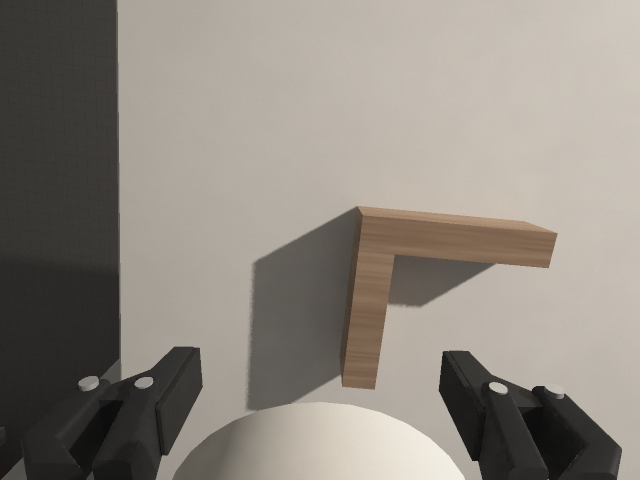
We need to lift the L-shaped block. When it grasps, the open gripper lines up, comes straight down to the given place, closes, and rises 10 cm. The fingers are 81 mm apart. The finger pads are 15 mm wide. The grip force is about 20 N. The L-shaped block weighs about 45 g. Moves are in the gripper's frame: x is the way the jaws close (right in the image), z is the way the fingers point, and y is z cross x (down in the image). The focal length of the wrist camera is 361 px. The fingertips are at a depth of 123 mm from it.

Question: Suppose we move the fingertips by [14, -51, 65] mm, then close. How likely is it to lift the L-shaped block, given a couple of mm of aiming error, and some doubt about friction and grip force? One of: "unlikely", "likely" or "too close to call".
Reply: unlikely

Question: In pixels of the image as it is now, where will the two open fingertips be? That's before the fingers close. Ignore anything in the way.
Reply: [268, 194] and [437, 196]
